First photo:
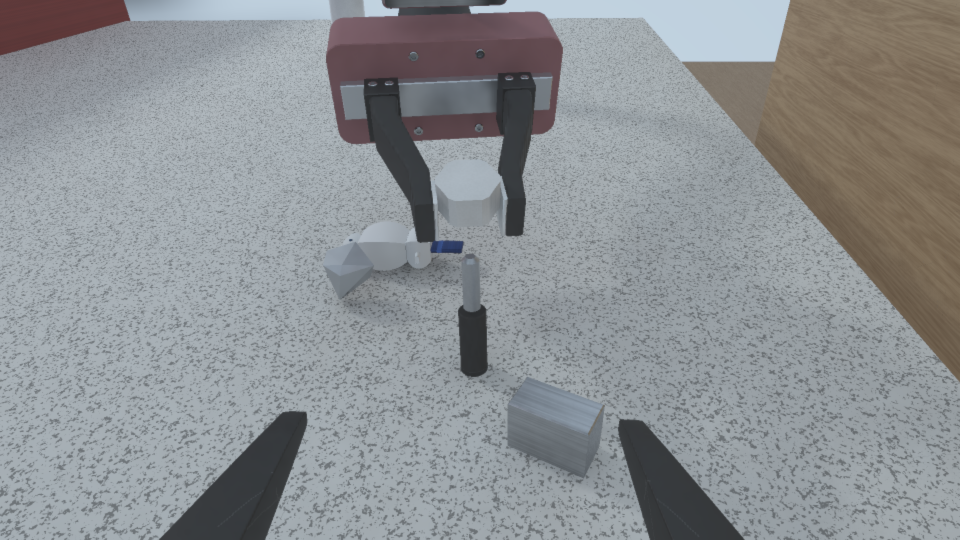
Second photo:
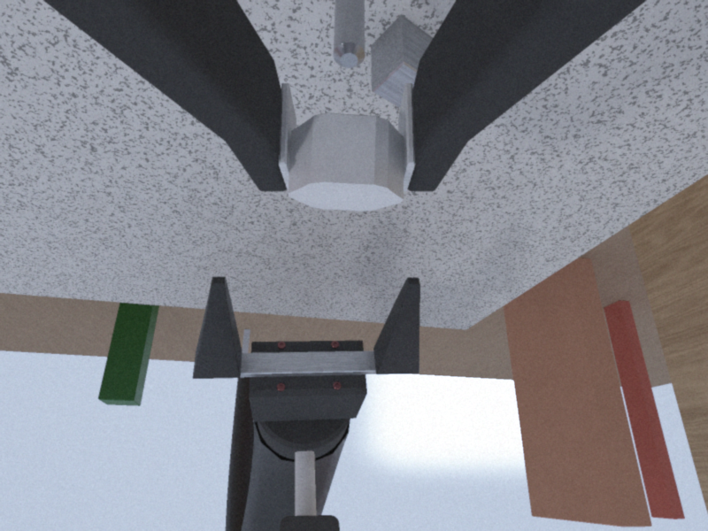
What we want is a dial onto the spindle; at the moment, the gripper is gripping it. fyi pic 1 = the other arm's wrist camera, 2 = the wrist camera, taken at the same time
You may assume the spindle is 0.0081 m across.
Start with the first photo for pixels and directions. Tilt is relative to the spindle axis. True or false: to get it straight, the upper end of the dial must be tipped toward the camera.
False
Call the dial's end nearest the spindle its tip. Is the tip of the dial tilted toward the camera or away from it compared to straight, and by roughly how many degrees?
Away from the camera, 18.3°
